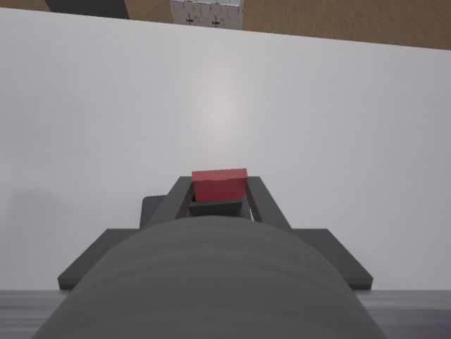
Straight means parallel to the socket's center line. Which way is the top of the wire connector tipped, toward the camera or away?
away
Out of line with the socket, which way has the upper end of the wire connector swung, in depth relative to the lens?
Away from the lens
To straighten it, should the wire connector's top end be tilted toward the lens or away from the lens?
Toward the lens, 5.6 degrees.
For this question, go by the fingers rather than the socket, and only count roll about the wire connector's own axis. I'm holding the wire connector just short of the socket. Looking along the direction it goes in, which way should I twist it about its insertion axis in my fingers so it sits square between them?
Clockwise
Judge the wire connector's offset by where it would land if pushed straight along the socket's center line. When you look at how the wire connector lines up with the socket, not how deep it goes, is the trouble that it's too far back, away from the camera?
No
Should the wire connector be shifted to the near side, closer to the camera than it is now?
No
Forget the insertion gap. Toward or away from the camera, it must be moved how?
Away from the camera
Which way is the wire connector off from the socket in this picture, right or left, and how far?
Right, 4.3 mm
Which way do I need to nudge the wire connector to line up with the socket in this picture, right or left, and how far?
Left, 4.3 mm
